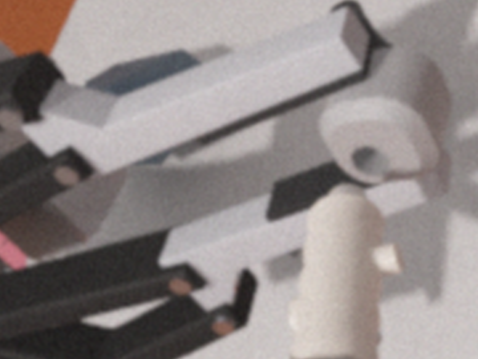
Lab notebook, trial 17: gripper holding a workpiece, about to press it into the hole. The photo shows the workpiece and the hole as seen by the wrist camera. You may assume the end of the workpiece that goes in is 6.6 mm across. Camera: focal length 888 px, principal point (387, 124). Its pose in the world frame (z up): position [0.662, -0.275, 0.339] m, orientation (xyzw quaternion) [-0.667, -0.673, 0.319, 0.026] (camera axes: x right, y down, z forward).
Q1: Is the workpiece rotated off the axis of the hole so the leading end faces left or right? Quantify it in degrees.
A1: Left, 10.1°
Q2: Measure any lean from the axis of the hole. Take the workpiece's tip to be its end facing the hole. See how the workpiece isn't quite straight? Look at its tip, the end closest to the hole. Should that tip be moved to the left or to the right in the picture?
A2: Right
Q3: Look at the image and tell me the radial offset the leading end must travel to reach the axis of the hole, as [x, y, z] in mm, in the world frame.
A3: [0.5, 0.6, -1.5]
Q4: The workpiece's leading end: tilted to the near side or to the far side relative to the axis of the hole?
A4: Far side
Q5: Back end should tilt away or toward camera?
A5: away
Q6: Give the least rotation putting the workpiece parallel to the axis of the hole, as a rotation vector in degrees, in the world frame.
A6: [5, 2, -13]
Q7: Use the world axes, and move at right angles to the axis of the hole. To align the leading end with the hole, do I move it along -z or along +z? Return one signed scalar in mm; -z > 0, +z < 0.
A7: 1.5
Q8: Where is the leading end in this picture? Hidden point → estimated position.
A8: (348, 199)
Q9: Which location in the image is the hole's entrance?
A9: (370, 161)
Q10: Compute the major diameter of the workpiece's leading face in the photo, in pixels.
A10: 40 px
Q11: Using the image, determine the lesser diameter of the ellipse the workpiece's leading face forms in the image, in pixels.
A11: 30 px
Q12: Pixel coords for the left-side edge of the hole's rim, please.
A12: (351, 154)
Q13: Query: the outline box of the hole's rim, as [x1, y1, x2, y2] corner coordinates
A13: [350, 146, 390, 176]
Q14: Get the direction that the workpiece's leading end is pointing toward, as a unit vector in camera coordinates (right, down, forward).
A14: [0.02, -0.60, 0.80]
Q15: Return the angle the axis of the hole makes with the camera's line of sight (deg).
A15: 47.8°
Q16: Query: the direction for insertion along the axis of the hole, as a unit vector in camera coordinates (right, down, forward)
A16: [0.24, -0.67, 0.70]
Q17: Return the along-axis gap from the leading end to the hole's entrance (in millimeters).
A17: 10.1 mm
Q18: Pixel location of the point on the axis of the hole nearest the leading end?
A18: (355, 205)
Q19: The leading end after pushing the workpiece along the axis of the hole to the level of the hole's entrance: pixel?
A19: (364, 155)
